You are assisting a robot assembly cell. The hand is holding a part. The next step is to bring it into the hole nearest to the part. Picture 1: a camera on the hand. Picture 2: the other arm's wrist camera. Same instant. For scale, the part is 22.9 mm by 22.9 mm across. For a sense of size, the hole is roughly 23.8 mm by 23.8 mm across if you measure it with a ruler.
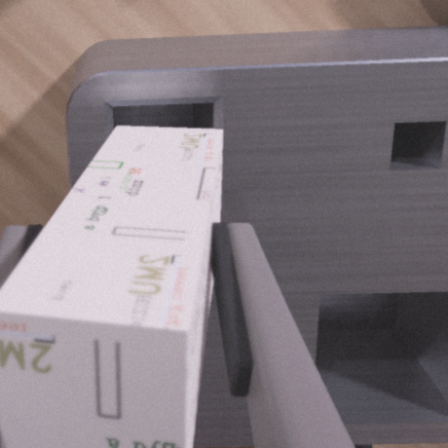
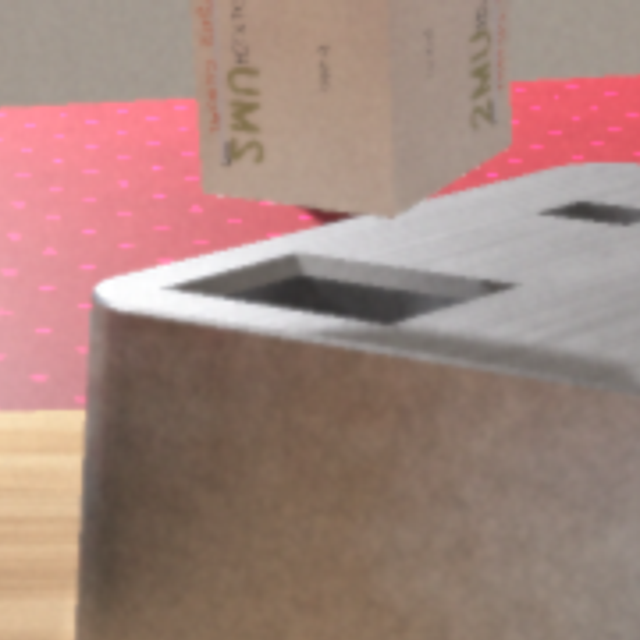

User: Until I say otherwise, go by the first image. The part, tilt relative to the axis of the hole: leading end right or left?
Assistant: Right
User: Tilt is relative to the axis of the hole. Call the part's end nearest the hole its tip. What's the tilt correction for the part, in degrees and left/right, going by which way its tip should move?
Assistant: 11.4° left
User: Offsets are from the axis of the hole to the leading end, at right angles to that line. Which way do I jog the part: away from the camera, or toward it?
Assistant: toward
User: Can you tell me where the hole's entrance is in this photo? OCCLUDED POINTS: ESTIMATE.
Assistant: [164, 155]
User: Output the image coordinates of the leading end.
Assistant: [168, 177]
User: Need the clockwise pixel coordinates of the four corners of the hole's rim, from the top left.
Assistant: [112, 108], [215, 104], [214, 199], [116, 202]
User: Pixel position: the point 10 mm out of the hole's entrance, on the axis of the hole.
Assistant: [167, 169]
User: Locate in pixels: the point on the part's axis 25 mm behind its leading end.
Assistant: [152, 223]
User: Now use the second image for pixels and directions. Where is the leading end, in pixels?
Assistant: [356, 170]
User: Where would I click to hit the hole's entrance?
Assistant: [339, 286]
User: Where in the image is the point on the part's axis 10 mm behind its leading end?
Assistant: [353, 77]
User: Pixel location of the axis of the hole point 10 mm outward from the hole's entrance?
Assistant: [346, 192]
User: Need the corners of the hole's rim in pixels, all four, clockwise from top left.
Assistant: [181, 288], [302, 256], [497, 285], [380, 319]
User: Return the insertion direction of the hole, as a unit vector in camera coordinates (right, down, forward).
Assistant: [0.00, 0.93, 0.36]
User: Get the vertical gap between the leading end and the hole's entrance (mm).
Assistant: 12.3
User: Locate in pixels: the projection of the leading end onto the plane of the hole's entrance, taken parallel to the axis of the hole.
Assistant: [347, 288]
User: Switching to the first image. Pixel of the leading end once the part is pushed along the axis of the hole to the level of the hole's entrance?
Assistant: [164, 158]
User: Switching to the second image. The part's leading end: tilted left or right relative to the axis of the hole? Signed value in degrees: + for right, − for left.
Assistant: 6.3
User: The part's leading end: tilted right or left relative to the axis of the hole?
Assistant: Right
